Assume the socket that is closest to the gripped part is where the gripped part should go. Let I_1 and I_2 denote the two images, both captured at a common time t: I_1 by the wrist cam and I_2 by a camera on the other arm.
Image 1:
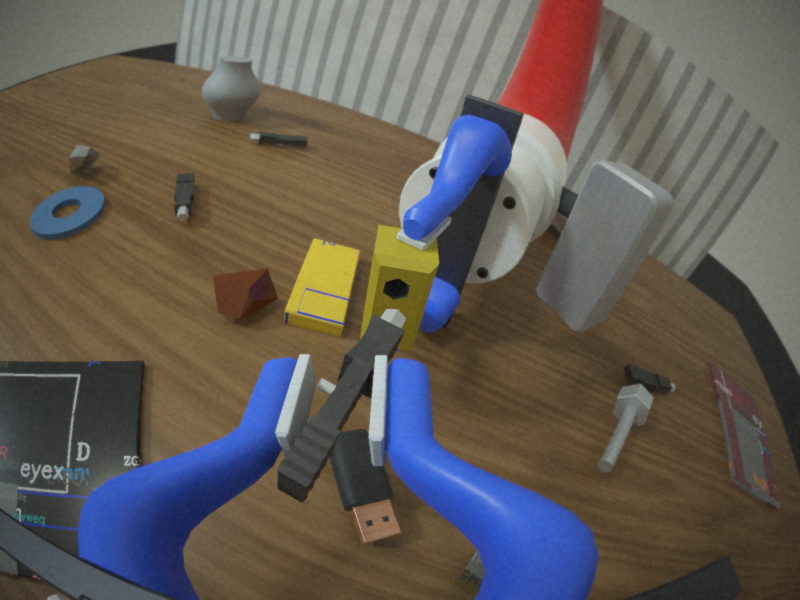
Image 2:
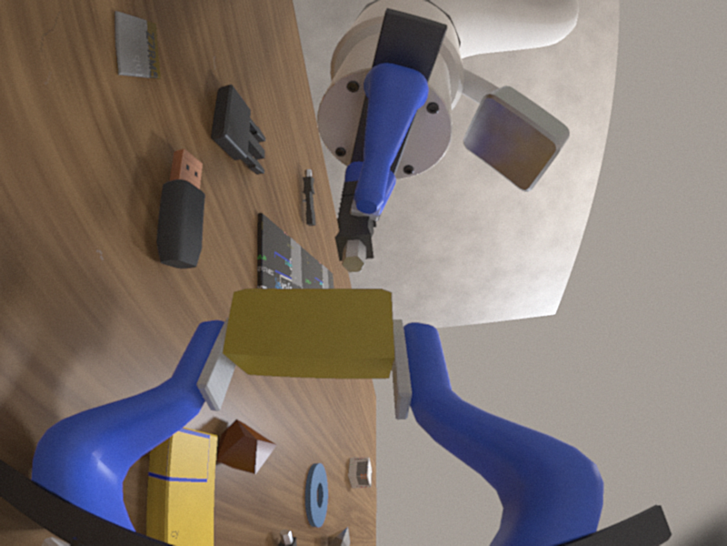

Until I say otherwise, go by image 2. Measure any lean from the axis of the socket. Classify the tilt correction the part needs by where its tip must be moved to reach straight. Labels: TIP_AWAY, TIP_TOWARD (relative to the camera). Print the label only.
TIP_AWAY
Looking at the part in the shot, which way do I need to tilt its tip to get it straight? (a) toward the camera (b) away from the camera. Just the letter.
b
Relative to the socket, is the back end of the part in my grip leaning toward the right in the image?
Yes
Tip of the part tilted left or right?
Left
